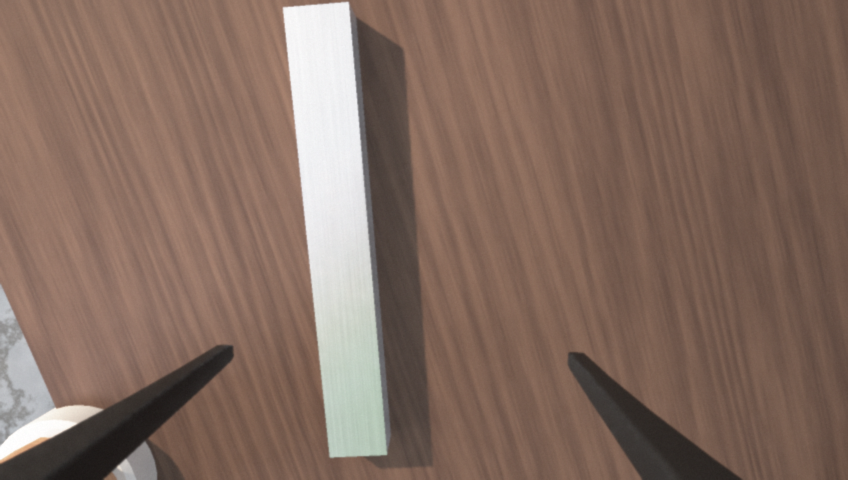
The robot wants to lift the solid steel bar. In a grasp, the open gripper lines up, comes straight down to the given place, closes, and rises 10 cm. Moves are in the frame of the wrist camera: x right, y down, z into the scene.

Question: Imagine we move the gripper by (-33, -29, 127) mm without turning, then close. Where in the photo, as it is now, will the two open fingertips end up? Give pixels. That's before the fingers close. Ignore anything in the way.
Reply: (272, 242) and (433, 244)

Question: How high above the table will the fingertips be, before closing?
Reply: 8 mm

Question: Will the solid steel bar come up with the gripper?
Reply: Yes.
